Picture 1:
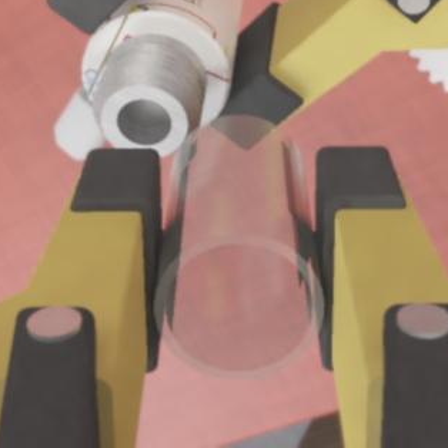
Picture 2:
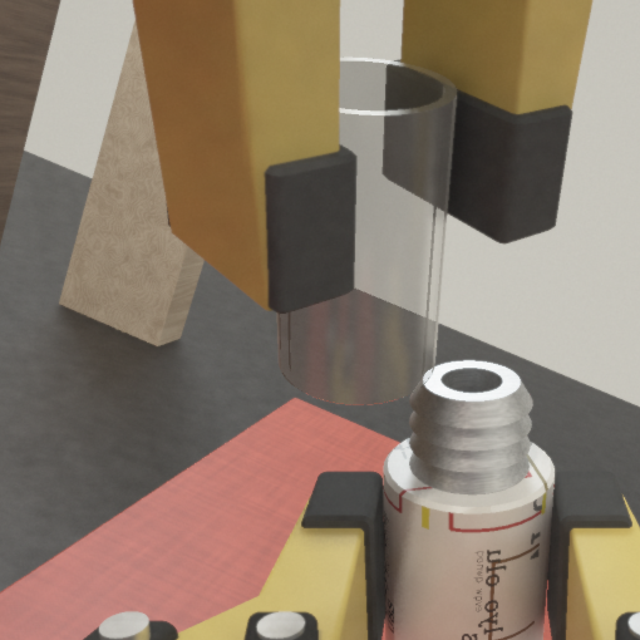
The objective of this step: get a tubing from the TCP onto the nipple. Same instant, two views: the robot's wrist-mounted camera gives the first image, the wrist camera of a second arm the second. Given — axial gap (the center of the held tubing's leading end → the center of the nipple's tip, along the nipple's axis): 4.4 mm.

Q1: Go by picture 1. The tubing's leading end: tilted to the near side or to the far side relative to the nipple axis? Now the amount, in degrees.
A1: Far side, 11°
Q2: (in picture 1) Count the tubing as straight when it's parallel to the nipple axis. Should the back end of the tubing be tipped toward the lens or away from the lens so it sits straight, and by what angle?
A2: Away from the lens, 11°
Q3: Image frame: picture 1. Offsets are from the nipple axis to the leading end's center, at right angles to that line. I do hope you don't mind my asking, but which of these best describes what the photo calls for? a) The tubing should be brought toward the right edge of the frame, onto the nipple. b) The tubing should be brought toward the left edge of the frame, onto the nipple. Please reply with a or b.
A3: b
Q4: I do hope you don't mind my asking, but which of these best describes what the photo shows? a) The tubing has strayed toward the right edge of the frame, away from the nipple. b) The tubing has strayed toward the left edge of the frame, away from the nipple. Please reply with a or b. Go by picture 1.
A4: a
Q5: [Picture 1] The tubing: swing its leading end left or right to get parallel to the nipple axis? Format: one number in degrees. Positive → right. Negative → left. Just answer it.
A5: 2
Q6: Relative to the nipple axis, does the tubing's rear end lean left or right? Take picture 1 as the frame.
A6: Right
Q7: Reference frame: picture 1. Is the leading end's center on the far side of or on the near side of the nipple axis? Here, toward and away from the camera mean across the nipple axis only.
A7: Far side
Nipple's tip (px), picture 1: (144, 122)
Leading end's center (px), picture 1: (238, 175)
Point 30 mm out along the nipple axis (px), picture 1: (107, 260)
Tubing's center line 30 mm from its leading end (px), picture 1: (239, 290)
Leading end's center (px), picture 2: (357, 360)
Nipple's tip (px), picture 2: (471, 380)
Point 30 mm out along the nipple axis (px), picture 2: (478, 144)
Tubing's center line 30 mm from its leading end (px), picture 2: (363, 120)
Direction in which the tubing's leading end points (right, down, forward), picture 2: [-0.09, 0.83, 0.55]
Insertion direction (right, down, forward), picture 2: [-0.03, 0.92, 0.39]
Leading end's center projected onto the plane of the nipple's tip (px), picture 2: (358, 393)
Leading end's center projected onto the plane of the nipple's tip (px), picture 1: (240, 157)
